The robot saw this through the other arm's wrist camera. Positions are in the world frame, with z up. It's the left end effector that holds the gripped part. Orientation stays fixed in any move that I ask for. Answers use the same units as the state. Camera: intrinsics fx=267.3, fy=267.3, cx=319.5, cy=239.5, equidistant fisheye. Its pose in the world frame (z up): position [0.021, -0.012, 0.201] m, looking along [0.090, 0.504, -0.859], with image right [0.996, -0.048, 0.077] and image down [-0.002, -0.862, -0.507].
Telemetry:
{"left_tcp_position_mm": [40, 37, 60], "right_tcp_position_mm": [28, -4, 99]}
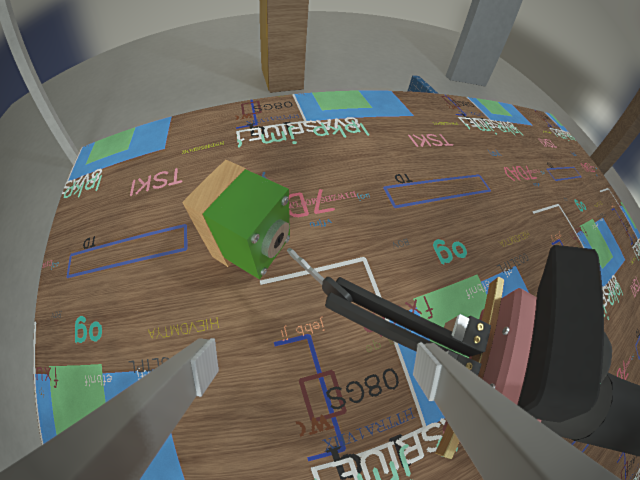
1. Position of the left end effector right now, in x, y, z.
[40, 37, 60]
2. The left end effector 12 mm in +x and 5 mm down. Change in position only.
[12, 0, -5]
